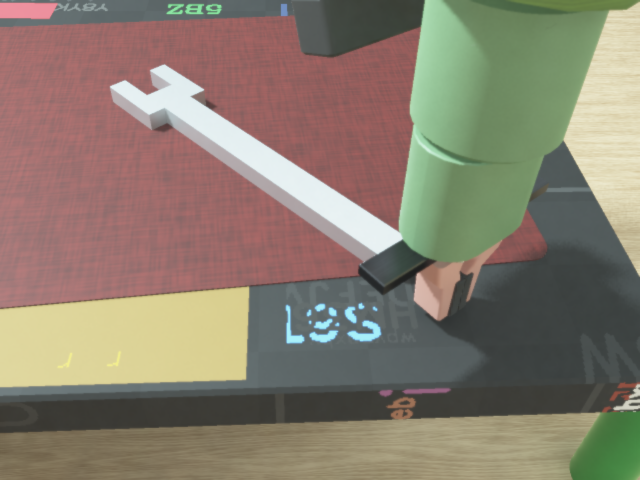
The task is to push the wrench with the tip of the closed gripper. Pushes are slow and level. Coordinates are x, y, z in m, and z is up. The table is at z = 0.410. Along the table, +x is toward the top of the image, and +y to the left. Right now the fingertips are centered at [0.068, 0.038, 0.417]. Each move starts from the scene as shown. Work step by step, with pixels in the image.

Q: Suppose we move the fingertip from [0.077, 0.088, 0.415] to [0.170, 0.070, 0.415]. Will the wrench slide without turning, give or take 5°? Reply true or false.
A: Center of mass: [239, 151]
Path: [335, 286] to [364, 168]
Looking along the push, its line passes 0.076 m right of the center of mass.
Pushing on the right turns it counterclockwise.
Answer: false

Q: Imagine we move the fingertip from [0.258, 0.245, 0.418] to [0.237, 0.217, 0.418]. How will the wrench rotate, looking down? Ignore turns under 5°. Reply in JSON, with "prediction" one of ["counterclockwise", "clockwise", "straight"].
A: Center of mass: [239, 151]
Path: [101, 80] to [136, 97]
Looking along the push, its line passes 0.001 m right of the center of mass.
That leaves almost no lever to turn it.
Answer: {"prediction": "straight"}
